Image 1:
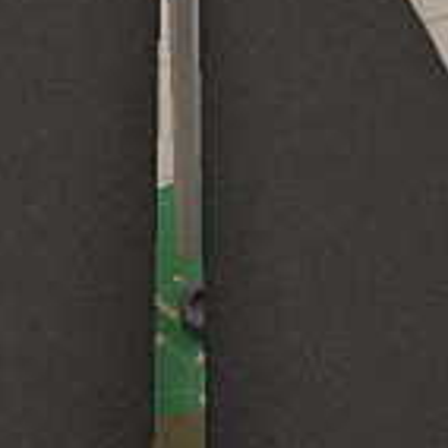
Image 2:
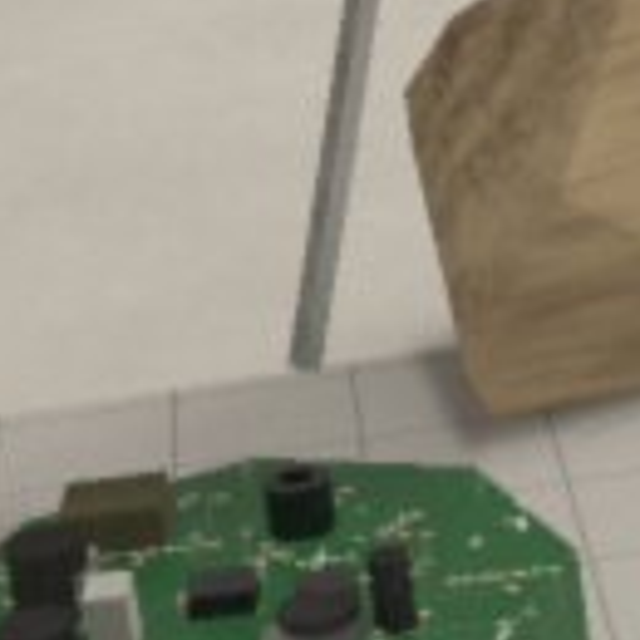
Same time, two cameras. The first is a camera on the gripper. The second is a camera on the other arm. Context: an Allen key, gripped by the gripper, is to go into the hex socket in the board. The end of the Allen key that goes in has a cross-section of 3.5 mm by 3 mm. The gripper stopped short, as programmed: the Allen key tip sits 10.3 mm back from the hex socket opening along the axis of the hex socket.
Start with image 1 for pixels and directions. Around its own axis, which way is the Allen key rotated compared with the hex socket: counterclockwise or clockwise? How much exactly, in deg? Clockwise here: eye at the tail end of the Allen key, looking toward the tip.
Unclear from this view: somewhere between 20° clockwise and 8° counterclockwise. I'd look again from closer, or from another side.
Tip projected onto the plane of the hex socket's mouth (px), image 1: (190, 285)

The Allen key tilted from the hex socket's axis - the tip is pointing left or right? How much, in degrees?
Right, 1°
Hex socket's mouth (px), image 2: (295, 477)

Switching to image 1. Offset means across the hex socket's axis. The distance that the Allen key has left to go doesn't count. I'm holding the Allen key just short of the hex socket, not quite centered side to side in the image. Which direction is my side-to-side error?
Leftward.
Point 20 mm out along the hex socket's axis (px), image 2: (263, 276)
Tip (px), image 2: (304, 366)
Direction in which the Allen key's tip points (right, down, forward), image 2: [-0.17, 0.92, 0.34]
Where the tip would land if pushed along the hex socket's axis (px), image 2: (320, 468)

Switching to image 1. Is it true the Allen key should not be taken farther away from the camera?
Yes

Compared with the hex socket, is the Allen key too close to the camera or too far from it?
Too far
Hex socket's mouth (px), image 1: (203, 301)
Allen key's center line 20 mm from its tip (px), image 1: (187, 132)
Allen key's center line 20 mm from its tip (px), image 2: (336, 163)
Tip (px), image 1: (190, 251)

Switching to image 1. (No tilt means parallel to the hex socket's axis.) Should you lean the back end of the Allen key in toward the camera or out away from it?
toward

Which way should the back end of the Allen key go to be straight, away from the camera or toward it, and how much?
Toward the camera, 17 degrees.
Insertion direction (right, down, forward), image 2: [0.11, 0.93, 0.34]
